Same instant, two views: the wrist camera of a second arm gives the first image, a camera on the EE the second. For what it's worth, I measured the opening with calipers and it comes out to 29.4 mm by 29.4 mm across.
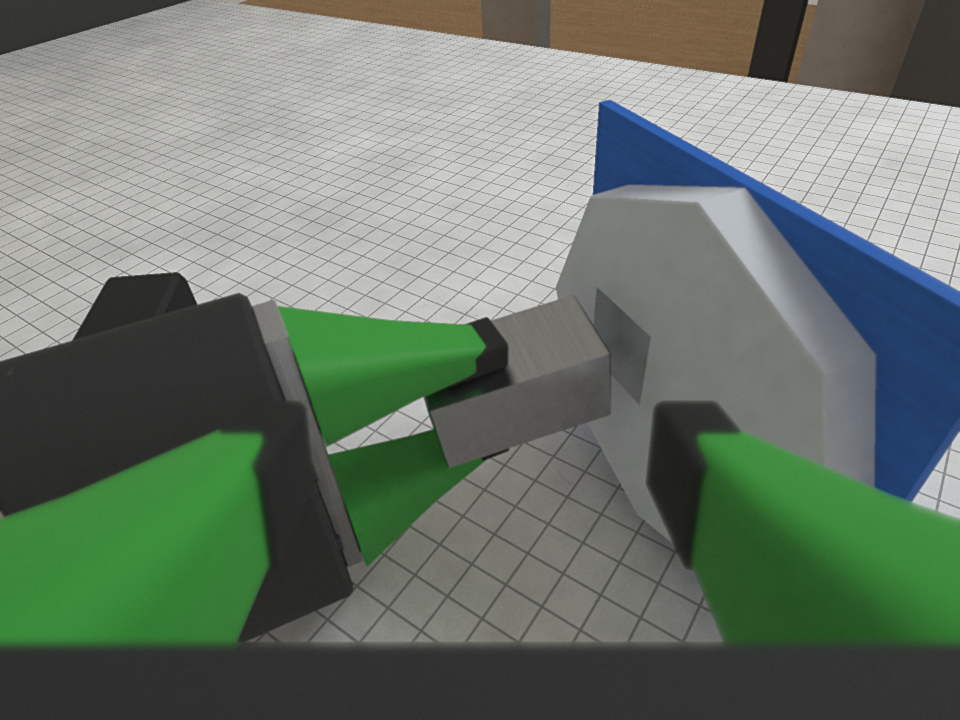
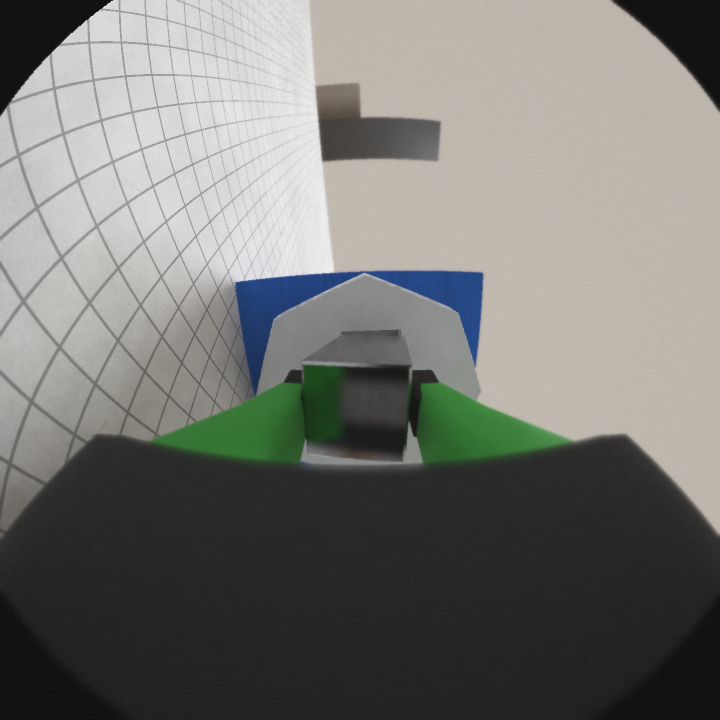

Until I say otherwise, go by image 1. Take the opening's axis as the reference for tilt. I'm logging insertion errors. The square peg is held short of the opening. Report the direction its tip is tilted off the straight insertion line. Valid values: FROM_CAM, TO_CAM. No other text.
TO_CAM

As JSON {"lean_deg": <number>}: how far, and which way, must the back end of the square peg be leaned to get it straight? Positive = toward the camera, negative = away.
{"lean_deg": 11.5}

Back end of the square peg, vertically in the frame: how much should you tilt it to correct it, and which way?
2.5°, down

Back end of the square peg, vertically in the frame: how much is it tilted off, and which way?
2.5°, up

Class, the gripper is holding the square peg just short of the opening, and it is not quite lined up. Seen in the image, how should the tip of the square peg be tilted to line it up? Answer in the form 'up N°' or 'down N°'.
up 2.5°
